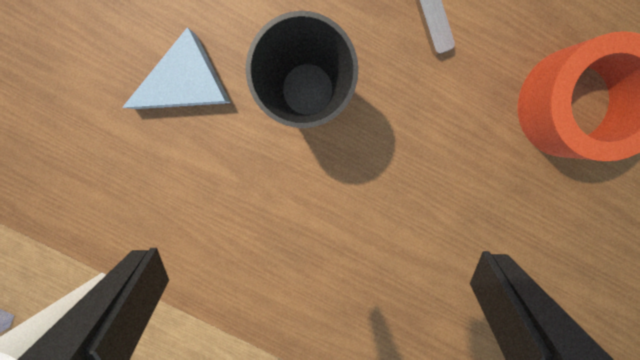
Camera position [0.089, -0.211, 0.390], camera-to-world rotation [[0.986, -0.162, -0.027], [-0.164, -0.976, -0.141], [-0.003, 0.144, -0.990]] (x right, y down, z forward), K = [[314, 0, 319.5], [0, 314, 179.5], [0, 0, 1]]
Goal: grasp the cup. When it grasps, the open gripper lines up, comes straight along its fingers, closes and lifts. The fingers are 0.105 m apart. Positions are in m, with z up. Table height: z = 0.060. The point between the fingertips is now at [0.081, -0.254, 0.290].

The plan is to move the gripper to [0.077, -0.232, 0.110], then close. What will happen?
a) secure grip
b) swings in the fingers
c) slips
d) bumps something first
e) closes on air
e

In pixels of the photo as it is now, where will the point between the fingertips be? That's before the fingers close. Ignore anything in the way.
[311, 160]

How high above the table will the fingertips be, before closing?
0.050 m
